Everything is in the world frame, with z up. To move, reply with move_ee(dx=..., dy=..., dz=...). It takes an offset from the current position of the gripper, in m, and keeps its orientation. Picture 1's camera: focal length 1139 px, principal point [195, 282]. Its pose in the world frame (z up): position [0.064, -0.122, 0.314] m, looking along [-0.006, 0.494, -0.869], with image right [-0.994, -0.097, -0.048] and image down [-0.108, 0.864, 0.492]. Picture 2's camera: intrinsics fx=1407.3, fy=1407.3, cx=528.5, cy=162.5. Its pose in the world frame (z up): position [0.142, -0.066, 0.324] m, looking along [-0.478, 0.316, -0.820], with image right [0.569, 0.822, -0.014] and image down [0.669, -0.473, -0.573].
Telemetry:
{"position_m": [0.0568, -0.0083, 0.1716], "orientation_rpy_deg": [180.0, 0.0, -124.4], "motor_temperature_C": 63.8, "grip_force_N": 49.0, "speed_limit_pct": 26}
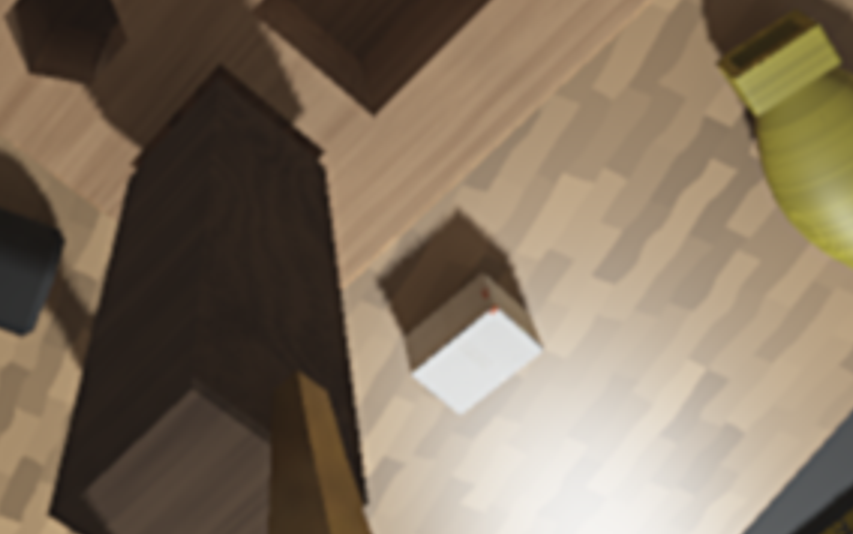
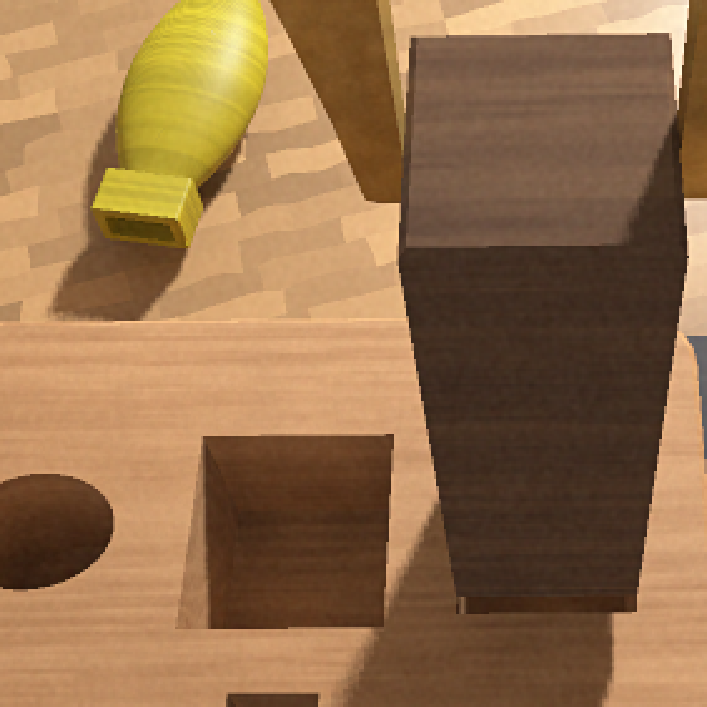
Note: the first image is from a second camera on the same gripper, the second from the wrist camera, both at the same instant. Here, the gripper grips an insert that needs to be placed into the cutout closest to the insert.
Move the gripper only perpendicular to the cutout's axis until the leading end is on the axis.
move_ee(dx=0.0000, dy=0.0000, dz=0.0000)
